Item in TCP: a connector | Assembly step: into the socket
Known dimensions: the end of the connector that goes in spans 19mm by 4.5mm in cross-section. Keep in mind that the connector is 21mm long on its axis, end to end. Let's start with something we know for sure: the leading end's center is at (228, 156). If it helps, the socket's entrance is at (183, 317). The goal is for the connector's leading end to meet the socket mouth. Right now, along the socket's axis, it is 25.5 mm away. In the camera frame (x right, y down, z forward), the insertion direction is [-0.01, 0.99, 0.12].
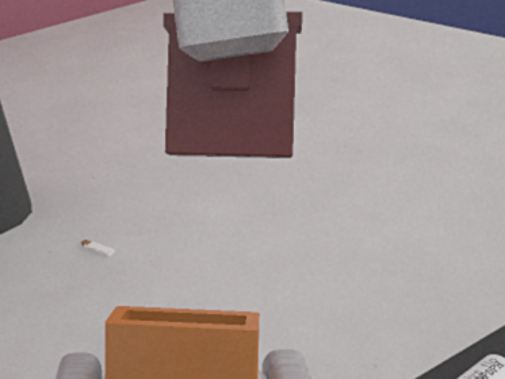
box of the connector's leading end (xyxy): [164, 154, 293, 158]
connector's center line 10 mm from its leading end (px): (230, 90)
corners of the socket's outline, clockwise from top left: (126, 309), (246, 315), (245, 325), (119, 319)
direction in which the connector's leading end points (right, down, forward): [-0.03, 1.00, -0.02]
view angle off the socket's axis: 72 degrees
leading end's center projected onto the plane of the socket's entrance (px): (226, 320)
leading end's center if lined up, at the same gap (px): (185, 155)
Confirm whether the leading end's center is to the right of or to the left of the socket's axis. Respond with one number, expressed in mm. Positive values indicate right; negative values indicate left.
+7
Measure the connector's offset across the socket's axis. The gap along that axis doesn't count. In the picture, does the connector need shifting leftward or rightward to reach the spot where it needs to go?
It needs shifting leftward.
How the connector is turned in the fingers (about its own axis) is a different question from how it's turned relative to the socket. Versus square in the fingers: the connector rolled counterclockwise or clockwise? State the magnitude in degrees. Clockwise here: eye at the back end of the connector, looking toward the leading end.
4 degrees clockwise
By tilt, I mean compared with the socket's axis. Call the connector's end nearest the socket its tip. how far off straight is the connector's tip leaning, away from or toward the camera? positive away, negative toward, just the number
-8°
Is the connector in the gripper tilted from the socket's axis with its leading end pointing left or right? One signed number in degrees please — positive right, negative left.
-1
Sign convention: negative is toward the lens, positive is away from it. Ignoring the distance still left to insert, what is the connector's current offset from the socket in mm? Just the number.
-1
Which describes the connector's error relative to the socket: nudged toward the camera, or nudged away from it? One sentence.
It's nudged toward the camera.
